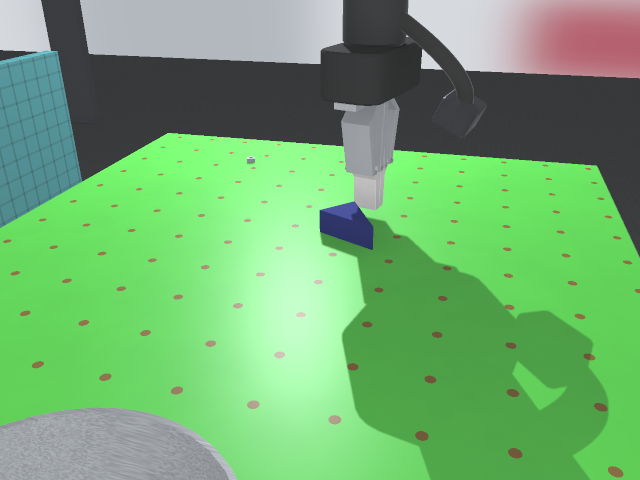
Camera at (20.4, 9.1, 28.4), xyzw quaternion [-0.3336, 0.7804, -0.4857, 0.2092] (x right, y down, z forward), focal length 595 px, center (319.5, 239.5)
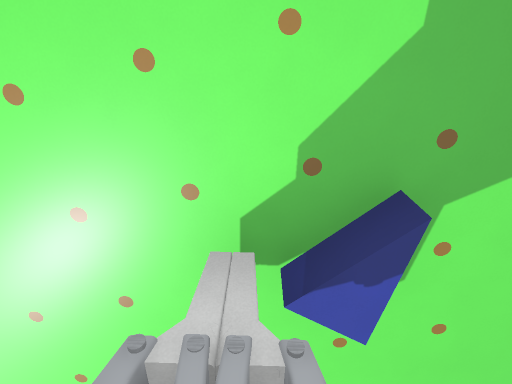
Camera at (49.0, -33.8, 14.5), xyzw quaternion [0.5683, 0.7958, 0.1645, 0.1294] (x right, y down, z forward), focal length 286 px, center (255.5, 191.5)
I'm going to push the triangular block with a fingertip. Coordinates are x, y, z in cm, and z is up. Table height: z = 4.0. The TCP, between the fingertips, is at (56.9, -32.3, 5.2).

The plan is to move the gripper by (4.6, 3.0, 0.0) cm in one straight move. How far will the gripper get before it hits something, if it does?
All the way

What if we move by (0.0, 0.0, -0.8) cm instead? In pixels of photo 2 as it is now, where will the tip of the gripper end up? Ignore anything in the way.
(234, 264)

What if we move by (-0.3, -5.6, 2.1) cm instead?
(61, 267)
